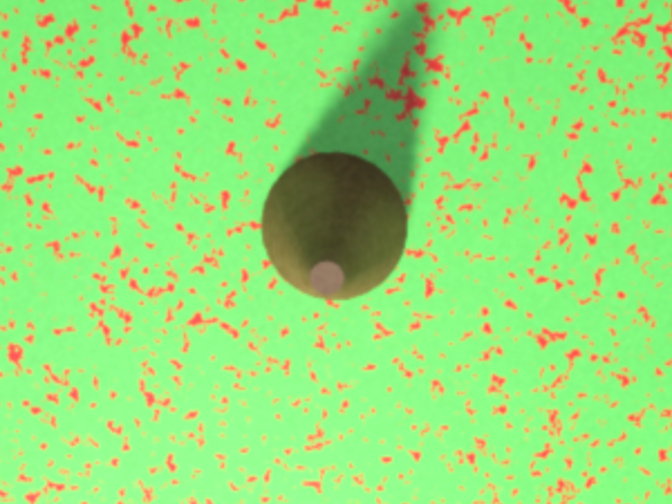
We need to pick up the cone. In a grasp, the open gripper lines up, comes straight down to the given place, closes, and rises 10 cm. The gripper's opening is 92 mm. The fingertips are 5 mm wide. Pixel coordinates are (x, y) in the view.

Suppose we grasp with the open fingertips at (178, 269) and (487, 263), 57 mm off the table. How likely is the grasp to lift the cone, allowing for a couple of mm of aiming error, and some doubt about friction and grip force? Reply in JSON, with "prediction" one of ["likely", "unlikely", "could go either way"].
{"prediction": "likely"}
